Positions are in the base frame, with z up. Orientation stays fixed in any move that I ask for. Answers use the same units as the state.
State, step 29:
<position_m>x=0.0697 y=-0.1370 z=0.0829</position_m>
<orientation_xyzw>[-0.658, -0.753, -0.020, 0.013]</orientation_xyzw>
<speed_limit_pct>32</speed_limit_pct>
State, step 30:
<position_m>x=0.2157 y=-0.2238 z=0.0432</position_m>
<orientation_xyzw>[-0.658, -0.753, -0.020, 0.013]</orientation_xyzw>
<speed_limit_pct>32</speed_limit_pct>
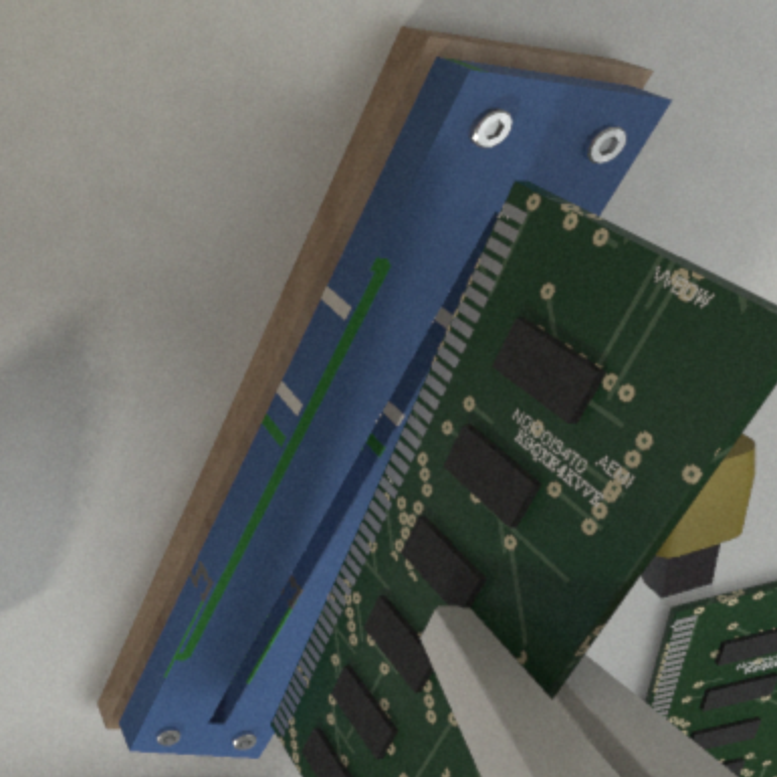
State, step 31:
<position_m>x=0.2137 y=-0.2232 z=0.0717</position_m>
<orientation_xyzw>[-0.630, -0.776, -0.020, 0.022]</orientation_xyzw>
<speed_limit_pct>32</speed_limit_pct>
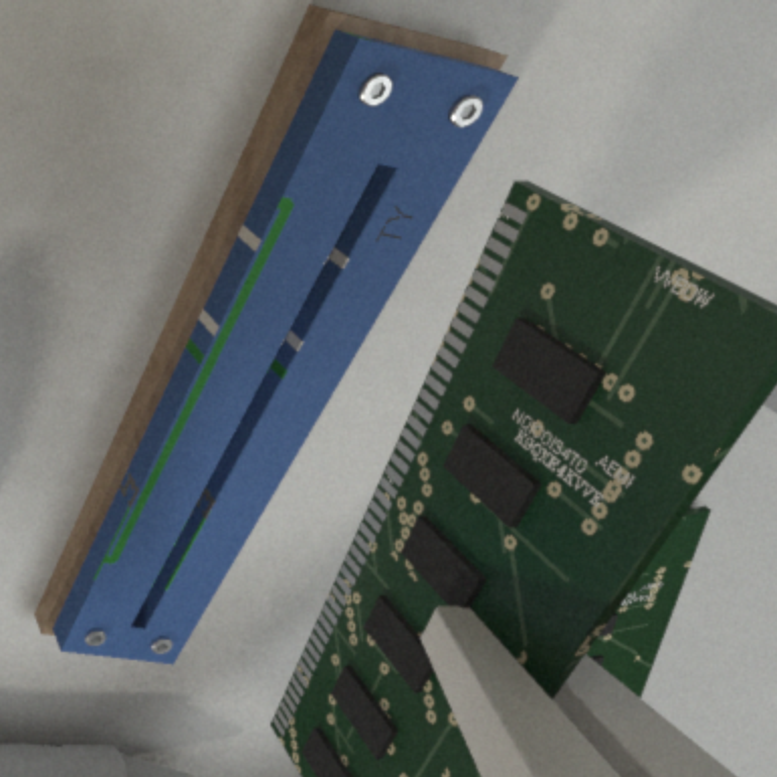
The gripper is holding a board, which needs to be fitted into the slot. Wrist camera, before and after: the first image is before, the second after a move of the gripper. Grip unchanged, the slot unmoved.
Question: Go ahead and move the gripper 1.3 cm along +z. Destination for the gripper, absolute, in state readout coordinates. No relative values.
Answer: x=0.2137 y=-0.2232 z=0.0847
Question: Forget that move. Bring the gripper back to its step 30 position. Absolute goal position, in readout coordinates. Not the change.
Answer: x=0.2157 y=-0.2238 z=0.0432
